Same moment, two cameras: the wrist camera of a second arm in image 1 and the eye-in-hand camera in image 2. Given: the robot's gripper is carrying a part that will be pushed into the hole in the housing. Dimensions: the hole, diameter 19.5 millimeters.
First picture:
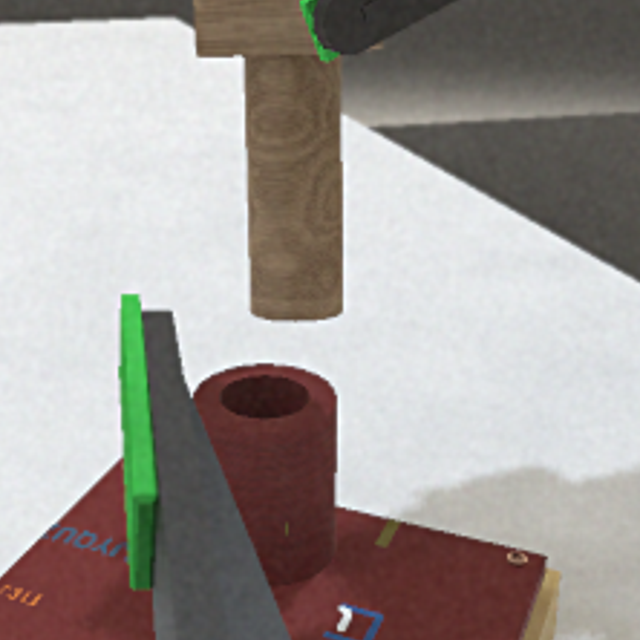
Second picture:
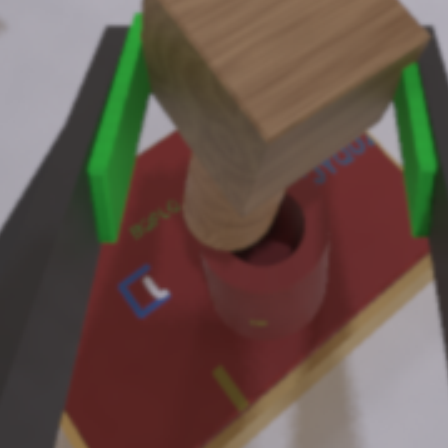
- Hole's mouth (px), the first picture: (264, 396)
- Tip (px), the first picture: (296, 310)
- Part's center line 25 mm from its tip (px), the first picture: (294, 189)
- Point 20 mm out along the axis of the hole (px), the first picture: (262, 311)
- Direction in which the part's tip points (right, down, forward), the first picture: [0.04, 0.98, 0.20]
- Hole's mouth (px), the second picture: (264, 225)
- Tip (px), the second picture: (229, 204)
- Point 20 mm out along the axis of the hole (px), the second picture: (261, 189)
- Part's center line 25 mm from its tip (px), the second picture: (242, 161)
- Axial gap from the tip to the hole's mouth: 21.9 mm
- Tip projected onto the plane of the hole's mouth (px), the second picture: (234, 243)
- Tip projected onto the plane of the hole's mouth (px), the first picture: (297, 404)

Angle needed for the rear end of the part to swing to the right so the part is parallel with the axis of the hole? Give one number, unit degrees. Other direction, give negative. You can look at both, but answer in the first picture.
0

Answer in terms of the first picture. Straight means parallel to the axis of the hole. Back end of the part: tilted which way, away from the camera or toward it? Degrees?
Away from the camera, 11°

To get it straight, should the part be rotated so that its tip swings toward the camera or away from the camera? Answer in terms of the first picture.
Away from the camera

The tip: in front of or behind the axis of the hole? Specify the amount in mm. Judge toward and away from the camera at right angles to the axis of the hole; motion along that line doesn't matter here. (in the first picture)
3.7 mm in front

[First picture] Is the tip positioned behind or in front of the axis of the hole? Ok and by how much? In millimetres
3.7 mm in front

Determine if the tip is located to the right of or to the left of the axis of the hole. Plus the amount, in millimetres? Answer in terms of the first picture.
6.9 mm right

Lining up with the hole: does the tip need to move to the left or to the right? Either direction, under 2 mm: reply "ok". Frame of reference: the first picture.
Left
